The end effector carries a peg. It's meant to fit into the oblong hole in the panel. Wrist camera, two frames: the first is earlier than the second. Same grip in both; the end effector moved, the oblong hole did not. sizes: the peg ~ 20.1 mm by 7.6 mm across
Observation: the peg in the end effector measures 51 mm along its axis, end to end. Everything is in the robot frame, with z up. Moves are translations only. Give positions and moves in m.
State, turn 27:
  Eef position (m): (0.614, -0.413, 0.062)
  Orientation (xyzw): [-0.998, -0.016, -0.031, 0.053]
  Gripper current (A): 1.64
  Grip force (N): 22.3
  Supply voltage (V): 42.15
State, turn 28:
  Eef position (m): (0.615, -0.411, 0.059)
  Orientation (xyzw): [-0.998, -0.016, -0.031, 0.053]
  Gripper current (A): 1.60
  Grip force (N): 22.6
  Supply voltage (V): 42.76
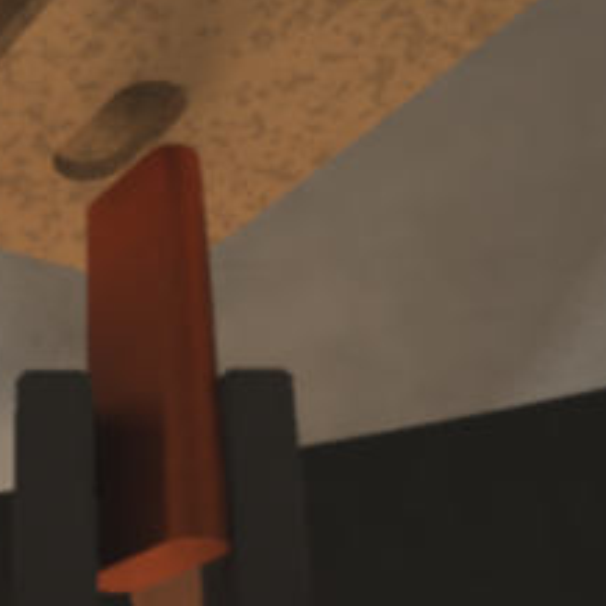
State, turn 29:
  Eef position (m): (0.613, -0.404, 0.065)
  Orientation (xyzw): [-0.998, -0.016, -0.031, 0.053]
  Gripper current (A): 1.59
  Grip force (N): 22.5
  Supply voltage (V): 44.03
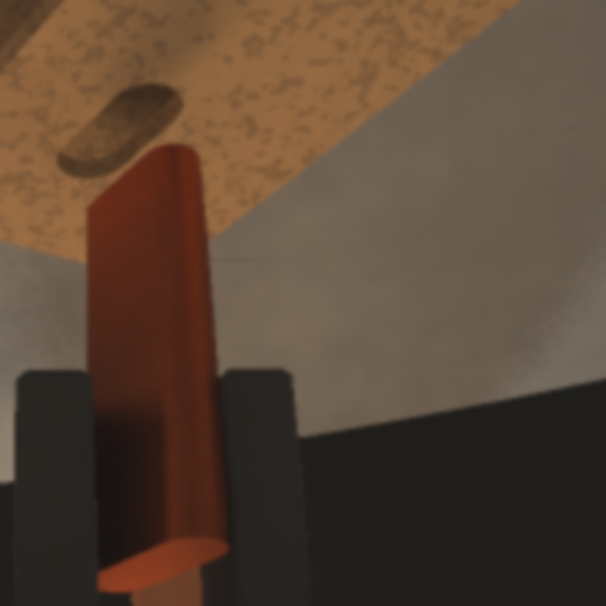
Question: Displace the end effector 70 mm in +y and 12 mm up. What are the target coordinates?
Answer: (0.613, -0.334, 0.077)
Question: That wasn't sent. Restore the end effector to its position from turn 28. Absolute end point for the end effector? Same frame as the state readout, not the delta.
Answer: (0.615, -0.411, 0.059)
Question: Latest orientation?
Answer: [-0.998, -0.016, -0.031, 0.053]
